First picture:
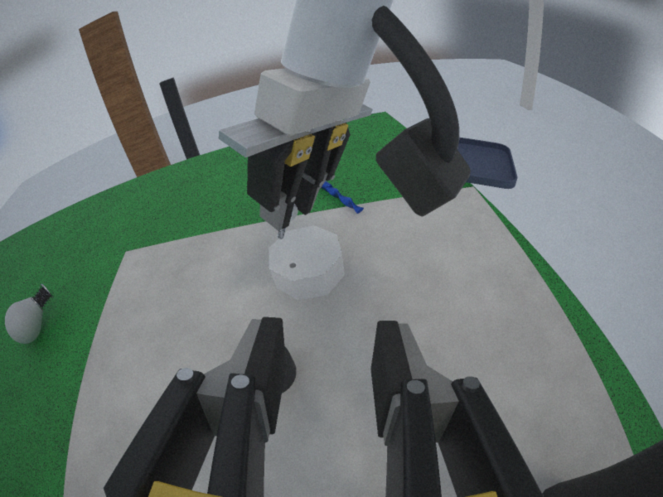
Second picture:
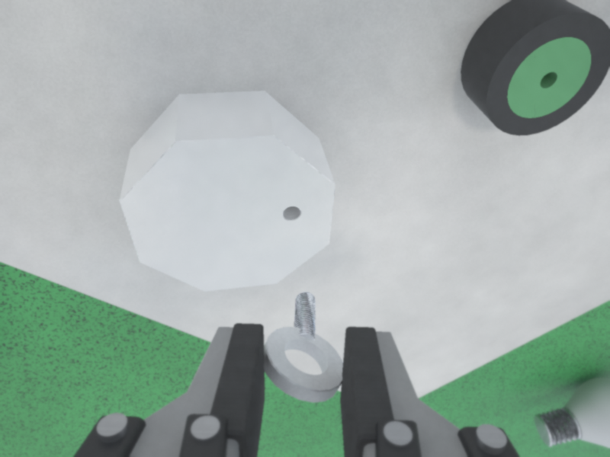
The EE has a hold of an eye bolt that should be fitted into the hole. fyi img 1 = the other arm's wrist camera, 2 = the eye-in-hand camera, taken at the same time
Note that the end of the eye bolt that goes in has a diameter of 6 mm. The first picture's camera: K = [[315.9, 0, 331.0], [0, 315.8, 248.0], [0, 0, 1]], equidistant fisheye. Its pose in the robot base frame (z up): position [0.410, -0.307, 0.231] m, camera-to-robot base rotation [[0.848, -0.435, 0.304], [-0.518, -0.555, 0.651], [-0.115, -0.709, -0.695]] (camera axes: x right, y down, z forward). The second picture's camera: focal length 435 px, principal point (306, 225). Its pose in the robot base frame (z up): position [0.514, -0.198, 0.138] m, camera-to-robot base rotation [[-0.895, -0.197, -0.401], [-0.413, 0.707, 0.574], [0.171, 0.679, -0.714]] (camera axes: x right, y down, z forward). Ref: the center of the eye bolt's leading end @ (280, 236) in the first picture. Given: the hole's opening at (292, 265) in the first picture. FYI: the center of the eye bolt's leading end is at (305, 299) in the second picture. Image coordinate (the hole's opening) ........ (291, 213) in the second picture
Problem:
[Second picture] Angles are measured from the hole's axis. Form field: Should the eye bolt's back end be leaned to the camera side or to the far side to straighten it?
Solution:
The back end should be leaned 21° to the far side.

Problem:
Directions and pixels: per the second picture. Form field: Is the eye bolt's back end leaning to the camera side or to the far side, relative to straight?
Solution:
The back end leans 21° to the camera side.

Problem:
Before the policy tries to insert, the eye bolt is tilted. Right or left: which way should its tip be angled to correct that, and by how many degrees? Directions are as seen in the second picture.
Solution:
Left, 7 degrees

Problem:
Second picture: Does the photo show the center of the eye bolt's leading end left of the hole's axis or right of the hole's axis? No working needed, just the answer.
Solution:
Left

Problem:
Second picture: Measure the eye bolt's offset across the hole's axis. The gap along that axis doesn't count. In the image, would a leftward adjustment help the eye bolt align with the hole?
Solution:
No

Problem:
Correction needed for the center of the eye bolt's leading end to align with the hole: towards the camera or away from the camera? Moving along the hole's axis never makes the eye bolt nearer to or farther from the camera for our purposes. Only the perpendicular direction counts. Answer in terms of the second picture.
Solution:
Towards

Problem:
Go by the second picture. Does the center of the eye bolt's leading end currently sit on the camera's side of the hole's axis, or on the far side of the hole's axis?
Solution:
Far side
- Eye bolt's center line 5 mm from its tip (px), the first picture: (281, 232)
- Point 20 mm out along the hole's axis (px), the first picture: (288, 249)
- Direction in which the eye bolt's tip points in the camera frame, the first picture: [-0.26, 0.66, 0.70]
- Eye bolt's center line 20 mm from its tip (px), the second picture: (304, 343)
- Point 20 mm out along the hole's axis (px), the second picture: (301, 256)
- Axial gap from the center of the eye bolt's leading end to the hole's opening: 31.7 mm
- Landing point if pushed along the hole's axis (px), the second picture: (290, 226)
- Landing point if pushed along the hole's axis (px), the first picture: (288, 262)
